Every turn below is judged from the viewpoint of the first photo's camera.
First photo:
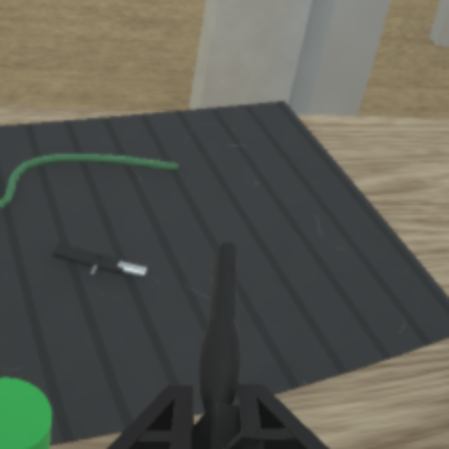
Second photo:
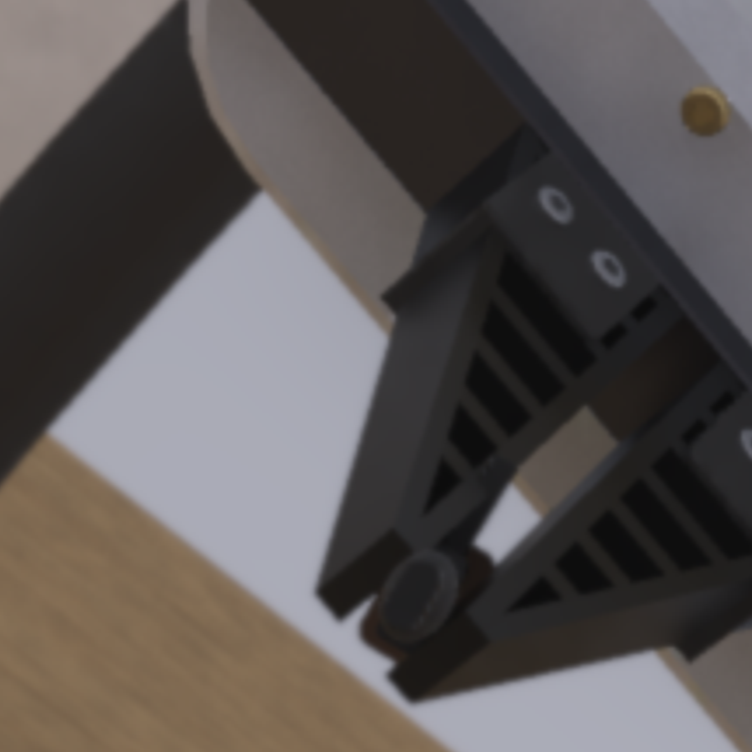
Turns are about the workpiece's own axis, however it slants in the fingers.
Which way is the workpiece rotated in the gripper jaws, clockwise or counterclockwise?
Clockwise
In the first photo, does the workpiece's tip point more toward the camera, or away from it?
Away
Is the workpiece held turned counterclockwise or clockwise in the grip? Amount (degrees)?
Clockwise, 18 deg
